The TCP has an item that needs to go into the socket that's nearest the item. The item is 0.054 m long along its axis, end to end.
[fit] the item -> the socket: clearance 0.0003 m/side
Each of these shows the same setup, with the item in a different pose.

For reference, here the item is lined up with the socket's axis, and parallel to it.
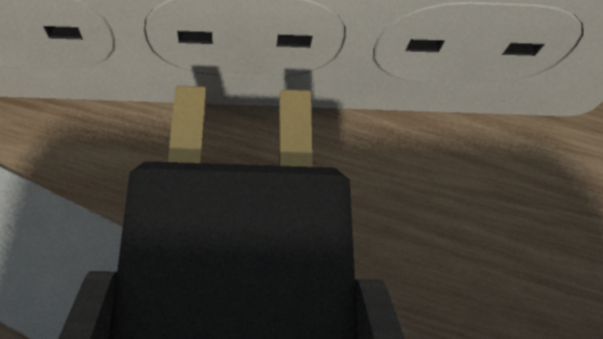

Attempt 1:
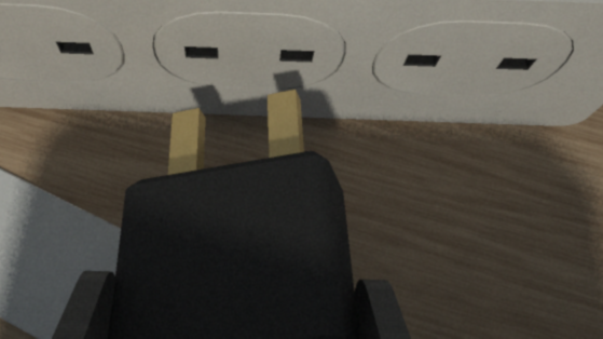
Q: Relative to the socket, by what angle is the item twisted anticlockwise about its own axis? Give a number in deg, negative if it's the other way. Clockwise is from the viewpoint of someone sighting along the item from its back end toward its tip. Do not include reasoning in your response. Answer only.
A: 19.5
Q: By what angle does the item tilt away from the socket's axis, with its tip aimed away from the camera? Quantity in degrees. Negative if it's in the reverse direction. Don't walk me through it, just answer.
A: 9.0
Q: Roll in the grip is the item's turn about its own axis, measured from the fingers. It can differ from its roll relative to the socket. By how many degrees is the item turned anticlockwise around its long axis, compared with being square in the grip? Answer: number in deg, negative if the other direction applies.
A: 19.6
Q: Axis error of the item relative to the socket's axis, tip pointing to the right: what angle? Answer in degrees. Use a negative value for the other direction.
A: -1.9
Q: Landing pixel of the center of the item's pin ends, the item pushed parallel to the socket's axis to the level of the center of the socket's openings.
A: (237, 53)
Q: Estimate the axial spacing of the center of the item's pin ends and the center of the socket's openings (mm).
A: 13.1 mm

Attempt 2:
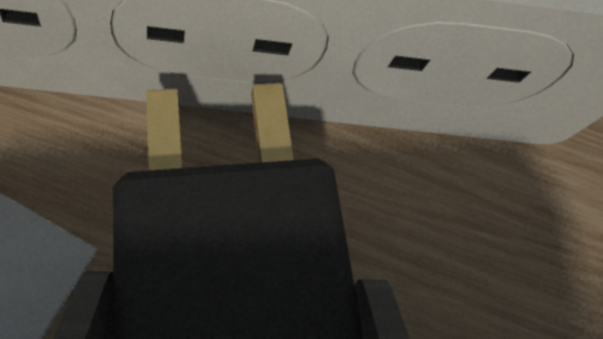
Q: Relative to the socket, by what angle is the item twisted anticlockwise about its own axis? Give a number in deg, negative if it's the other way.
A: 1.2
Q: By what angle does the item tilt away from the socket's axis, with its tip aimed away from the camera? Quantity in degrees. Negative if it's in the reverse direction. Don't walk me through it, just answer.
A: -0.4
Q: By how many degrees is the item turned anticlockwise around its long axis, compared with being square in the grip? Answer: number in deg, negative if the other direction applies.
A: -4.8
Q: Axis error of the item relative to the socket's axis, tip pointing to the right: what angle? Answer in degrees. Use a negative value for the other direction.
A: -9.8
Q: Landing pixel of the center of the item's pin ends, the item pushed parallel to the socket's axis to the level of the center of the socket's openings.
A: (217, 58)
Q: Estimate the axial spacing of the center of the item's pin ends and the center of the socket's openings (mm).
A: 7.4 mm
